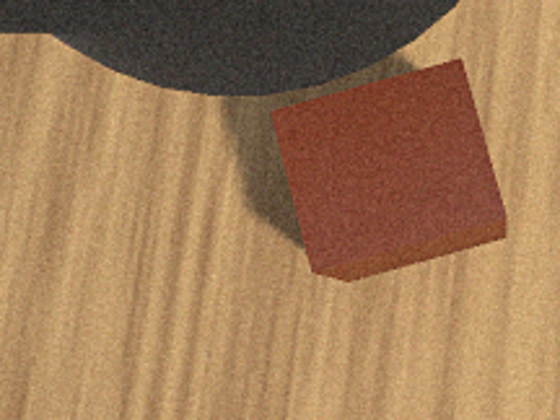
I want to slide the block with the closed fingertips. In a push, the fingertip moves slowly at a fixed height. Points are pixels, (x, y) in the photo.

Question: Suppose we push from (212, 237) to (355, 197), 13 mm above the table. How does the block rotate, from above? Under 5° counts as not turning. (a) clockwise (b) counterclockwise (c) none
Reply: c
